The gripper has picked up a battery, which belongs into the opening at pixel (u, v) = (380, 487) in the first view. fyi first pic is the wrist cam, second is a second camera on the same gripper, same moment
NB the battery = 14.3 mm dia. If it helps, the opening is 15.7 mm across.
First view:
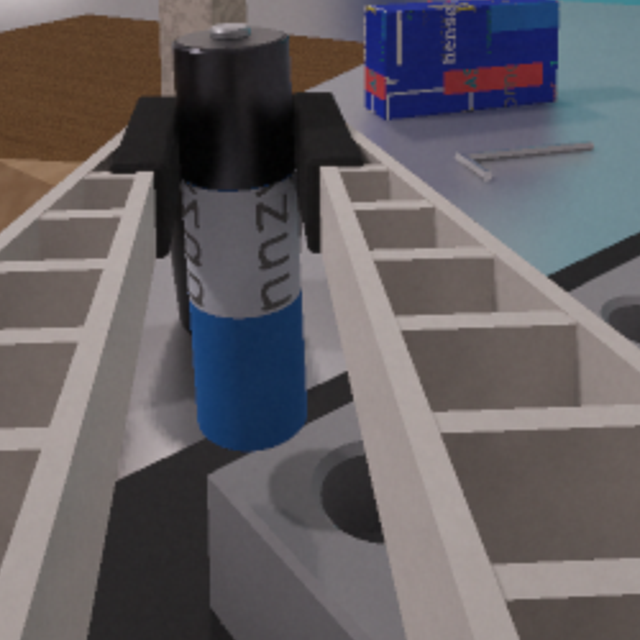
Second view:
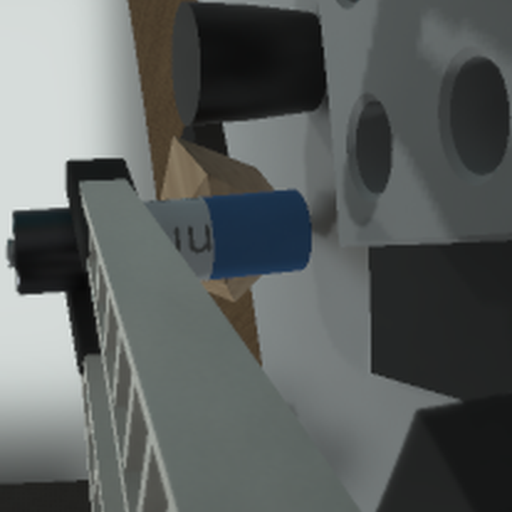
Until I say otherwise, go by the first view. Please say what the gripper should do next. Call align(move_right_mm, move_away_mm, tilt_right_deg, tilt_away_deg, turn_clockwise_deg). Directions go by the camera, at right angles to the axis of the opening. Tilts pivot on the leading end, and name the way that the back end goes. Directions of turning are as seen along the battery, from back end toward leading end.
align(16.5, 0.0, 2, 0, 0)
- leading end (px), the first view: (252, 415)
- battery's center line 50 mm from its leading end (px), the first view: (230, 36)
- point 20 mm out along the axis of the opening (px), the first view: (381, 343)
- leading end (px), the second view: (299, 229)
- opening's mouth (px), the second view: (368, 147)
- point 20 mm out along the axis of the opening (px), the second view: (258, 151)
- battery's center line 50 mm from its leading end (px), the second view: (14, 253)
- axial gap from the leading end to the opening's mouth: 9.7 mm
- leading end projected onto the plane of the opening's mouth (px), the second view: (348, 226)
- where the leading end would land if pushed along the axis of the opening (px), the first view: (253, 483)
